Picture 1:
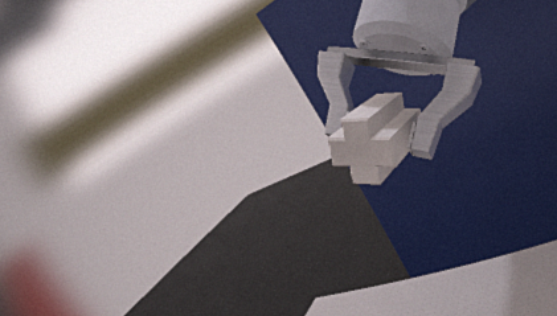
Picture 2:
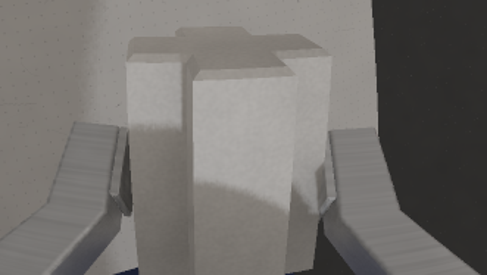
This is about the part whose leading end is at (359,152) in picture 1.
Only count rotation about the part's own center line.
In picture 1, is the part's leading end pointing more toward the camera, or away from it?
toward
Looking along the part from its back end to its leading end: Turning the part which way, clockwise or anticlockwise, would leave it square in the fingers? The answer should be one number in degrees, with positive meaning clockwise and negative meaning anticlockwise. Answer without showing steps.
-11
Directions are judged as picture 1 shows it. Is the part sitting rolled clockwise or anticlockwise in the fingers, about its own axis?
anticlockwise
